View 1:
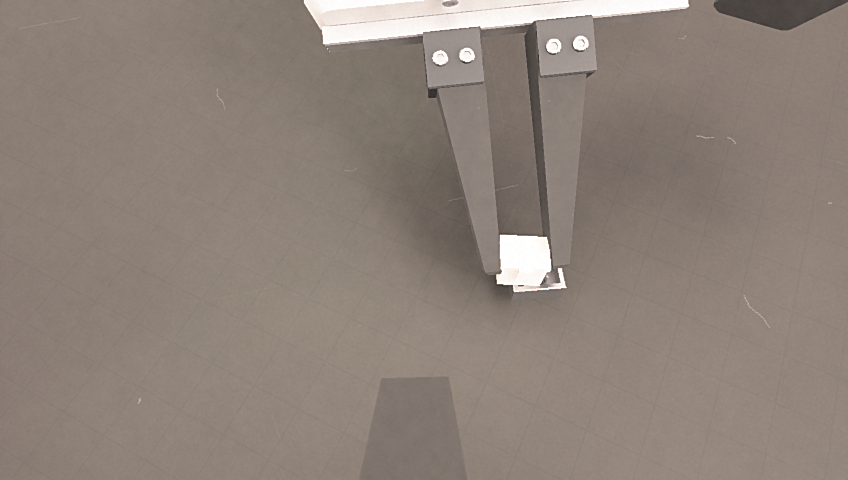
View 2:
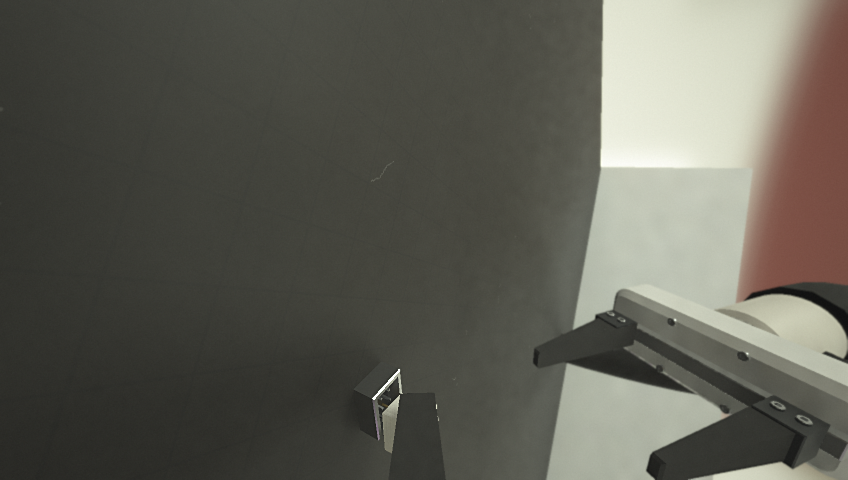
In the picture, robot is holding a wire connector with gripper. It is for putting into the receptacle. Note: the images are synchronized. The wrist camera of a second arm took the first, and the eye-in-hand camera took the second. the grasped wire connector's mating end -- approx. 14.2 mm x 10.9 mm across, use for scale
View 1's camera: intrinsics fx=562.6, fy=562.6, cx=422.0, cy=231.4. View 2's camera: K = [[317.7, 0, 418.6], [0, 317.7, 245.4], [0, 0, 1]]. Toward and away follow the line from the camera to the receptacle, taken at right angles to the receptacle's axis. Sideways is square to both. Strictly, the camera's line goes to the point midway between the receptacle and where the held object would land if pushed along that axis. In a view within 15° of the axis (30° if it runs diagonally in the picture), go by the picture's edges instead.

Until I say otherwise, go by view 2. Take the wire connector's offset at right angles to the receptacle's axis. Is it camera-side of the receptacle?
No.
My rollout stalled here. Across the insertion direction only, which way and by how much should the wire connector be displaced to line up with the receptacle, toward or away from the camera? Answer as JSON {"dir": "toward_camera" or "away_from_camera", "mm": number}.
{"dir": "toward_camera", "mm": 5.5}
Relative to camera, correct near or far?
Near
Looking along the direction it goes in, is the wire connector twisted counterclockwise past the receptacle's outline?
No.
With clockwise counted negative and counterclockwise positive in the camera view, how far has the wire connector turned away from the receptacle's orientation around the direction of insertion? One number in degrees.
-7°
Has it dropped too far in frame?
Yes
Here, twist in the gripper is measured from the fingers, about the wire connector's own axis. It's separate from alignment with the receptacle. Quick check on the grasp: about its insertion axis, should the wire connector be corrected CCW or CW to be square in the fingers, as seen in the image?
CCW
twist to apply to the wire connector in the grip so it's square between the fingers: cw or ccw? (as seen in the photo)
ccw
